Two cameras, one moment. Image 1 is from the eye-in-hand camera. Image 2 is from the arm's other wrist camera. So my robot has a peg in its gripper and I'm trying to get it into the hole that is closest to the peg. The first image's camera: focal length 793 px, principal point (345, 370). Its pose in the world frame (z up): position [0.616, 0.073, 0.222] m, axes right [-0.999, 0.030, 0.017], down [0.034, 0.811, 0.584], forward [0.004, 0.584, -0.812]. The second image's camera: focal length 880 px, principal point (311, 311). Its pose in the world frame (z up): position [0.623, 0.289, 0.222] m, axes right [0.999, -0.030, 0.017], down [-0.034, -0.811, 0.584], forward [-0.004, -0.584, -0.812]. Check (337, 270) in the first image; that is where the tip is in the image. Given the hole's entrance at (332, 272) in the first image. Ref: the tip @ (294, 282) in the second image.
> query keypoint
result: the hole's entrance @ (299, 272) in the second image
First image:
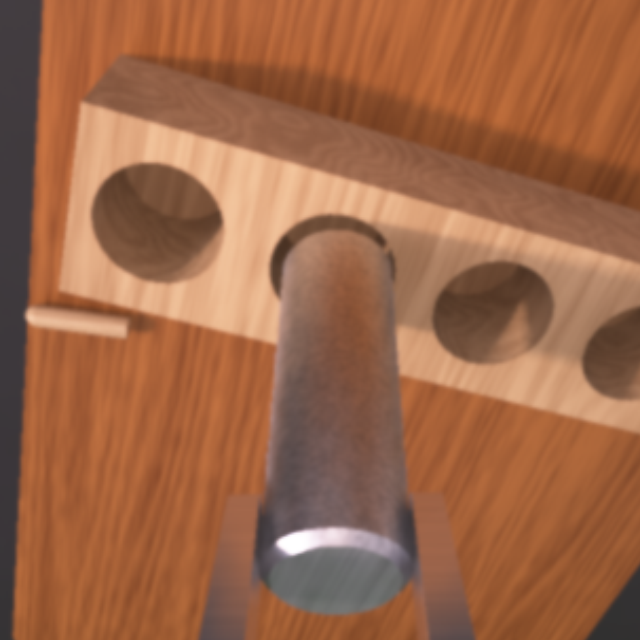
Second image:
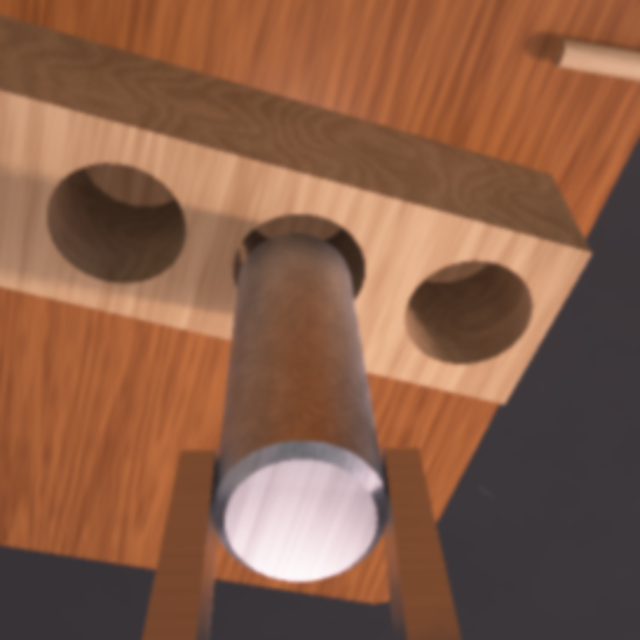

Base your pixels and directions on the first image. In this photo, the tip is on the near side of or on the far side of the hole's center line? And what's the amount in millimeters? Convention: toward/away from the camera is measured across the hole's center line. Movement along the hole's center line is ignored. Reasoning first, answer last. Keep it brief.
The first image: tip at (337, 270), hole at (332, 272)
The second image: tip at (294, 282), hole at (299, 272)
Let g be the gap along the axis, d the offset away from the first image's camera, and s the offset to the right in the first image
s ≈ 1.3 mm
In the first image it looks -0.6 mm out along the axis: 0.48 g + 0.88 d - 0.01 s = -0.6
In the second image it looks 2.6 mm out along the axis: 0.55 g - 0.84 d = 2.6
Solving: g = 2.0 mm, d = -1.8 mm
Final answer: near side, 1.8 mm

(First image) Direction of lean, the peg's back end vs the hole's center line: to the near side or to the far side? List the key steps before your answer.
Tip at (337, 270)
50 mm back along its center line: (336, 418)
If it were straight, that would be at (339, 389)
The difference has a component of 31.1 px to the far side
At about 3.83 px/mm, that's 31.1 / 3.83 = 8.1 mm
Its back end leans asin(8.1 / 50) = 9° that way, so its tip points to the near side
Final answer: far side

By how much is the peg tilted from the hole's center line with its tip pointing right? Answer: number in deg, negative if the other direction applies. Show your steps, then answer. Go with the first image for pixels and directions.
Tip at (337, 270)
50 mm back along its center line: (336, 418)
If it were straight, that would be at (339, 389)
The difference has a component of 3.1 px left
At about 4.87 px/mm, that's 3.1 / 4.87 = 0.6 mm
Its back end leans asin(0.6 / 50) = 1° that way, so its tip points right
Final answer: 1
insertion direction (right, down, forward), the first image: [-0.02, -0.58, 0.81]
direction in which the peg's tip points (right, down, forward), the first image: [0.00, -0.71, 0.71]
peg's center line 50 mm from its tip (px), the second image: (297, 391)
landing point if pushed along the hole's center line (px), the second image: (294, 278)
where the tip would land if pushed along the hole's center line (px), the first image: (337, 266)
